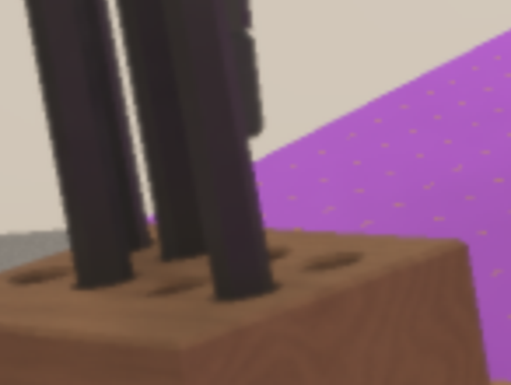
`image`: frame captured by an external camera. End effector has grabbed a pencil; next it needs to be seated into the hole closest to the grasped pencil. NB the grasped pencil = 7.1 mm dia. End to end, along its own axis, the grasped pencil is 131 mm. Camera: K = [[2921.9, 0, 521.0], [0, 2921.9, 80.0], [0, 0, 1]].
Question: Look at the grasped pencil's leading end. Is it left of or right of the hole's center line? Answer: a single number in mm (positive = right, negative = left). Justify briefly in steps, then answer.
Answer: Lower end at (236, 139), hole at (257, 256)
Gap along the axis ≈ 14.6 mm
Pushed straight in, it lands at (257, 256)
Its miss has a component of 0.3 px left
Scale that way ≈ 8.26 px/mm
Offset = 0.3 / 8.26 = 0.0 mm
Answer: 0.0

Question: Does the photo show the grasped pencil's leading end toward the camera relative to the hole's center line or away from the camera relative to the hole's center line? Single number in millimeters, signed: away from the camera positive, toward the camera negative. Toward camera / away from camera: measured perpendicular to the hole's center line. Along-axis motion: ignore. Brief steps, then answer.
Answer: Lower end at (236, 139), hole at (257, 256)
Gap along the axis ≈ 14.6 mm
Pushed straight in, it lands at (257, 256)
Its miss has a component of 0.0 px away from the camera
Scale that way ≈ 1.65 px/mm
Offset = 0.0 / 1.65 = 0.0 mm
Answer: 0.0

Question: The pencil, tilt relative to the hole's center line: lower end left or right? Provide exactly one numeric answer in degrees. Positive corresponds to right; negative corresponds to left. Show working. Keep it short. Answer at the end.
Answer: Lower end at (236, 139)
10 mm back along its center line: (227, 57)
If it were straight, that would be at (222, 59)
The difference has a component of 5.2 px right
At about 8.34 px/mm, that's 5.2 / 8.34 = 0.6 mm
Its upper end leans asin(0.6 / 10) = 3° that way, so its lower end points left
Answer: -3
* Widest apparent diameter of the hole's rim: 63 px
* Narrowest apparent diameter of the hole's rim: 13 px
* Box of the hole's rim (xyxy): [226, 248, 288, 265]
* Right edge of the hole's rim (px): (288, 251)
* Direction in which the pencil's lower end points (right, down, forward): [0.11, 0.99, 0.04]
